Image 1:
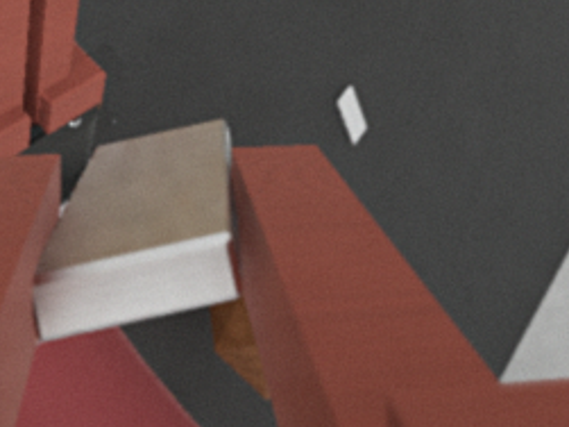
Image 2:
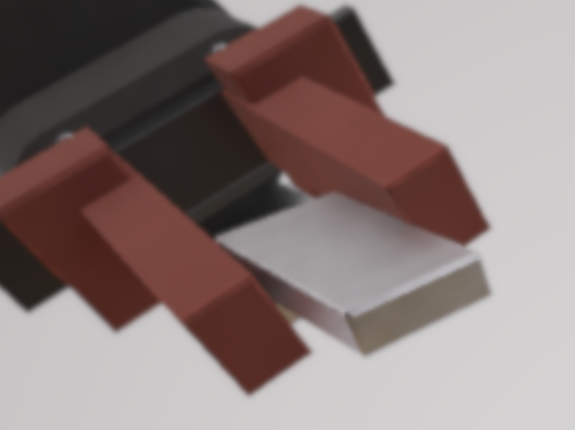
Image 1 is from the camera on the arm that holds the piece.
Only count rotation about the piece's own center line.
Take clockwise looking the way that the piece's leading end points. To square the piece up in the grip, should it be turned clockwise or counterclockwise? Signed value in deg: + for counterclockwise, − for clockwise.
-12

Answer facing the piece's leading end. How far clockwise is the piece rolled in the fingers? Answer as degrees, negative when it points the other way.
12

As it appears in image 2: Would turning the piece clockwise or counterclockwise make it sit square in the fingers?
counterclockwise
